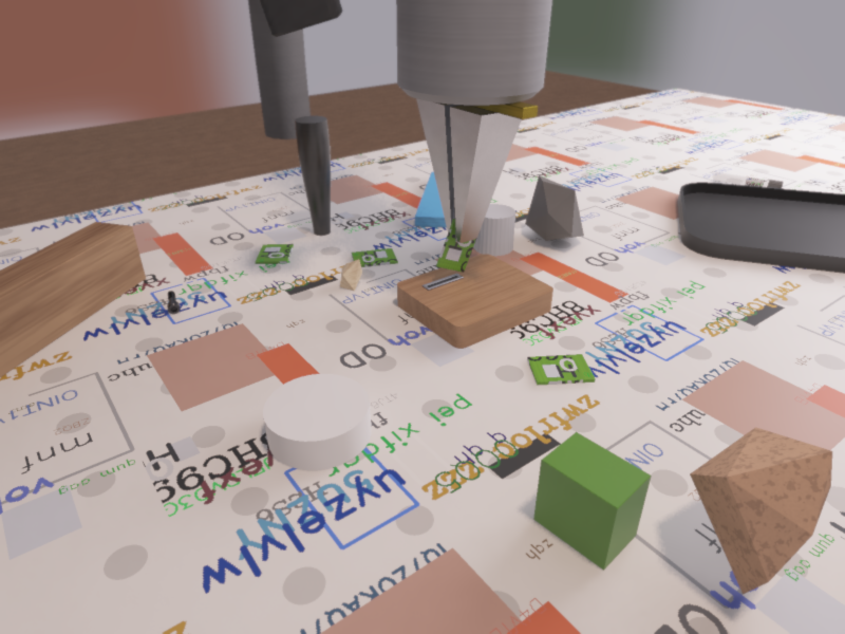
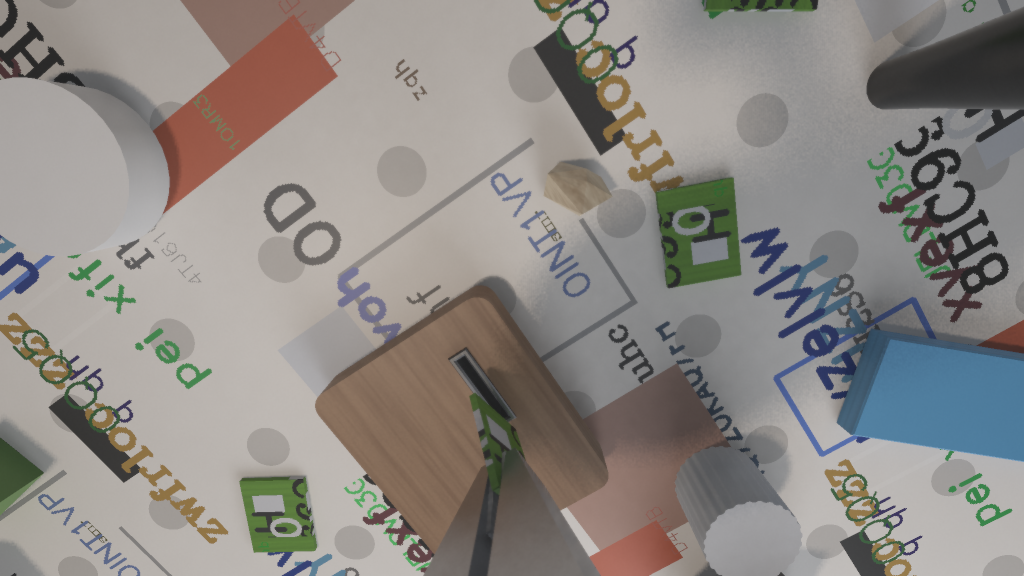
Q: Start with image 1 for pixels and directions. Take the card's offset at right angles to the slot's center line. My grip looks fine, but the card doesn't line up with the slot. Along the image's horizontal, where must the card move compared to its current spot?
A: To the left of it.

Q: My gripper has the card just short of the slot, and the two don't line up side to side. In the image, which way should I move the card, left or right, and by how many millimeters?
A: Left, 4 mm

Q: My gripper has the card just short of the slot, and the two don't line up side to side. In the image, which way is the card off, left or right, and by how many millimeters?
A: Right, 4 mm

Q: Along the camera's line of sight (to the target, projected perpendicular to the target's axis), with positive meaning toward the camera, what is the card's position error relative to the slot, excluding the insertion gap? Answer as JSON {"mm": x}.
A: {"mm": -4}

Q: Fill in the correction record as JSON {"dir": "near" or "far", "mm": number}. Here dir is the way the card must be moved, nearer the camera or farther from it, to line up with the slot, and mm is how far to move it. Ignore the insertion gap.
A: {"dir": "near", "mm": 4}

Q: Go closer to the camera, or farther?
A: Closer.

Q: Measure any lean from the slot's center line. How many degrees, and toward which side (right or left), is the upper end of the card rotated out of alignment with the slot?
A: 19° to the right

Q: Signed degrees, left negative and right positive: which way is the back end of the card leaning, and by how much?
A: +19°

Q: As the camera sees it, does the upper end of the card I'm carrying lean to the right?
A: Yes

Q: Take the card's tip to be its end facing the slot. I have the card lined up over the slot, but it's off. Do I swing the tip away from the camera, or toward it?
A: Away from the camera.

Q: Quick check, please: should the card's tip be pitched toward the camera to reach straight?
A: No

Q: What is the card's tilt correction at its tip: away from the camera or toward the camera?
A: The tip needs 17° away from the camera.
